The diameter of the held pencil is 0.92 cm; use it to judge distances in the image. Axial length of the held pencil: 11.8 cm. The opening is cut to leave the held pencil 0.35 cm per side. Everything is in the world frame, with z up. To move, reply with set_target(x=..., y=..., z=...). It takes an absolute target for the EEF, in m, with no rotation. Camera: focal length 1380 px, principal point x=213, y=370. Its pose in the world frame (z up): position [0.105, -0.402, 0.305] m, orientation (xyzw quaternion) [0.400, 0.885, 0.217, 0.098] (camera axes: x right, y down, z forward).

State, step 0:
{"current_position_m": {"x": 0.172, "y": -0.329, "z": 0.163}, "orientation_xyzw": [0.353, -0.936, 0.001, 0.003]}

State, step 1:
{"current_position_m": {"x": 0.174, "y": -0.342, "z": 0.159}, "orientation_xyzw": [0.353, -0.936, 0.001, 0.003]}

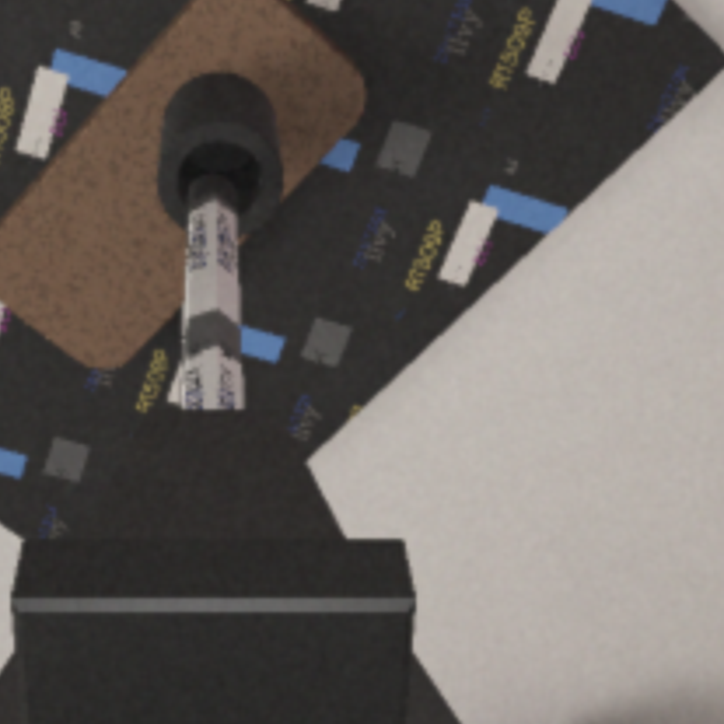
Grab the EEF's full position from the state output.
{"x": 0.174, "y": -0.342, "z": 0.159}

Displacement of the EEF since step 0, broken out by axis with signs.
{"x": 0.002, "y": -0.013, "z": -0.004}

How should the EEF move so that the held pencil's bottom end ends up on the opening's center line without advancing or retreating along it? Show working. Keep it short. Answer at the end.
Now at {"x": 0.174, "y": -0.342, "z": 0.159}
Move by {"x": -0.001, "y": 0.001, "z": 0.000}
x: 0.174 - 0.001 = 0.173
y: -0.342 + 0.001 = -0.341
z: 0.159 + 0.000 = 0.159
=> set_target(x=0.173, y=-0.341, z=0.159)

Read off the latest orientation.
[0.353, -0.936, 0.001, 0.003]
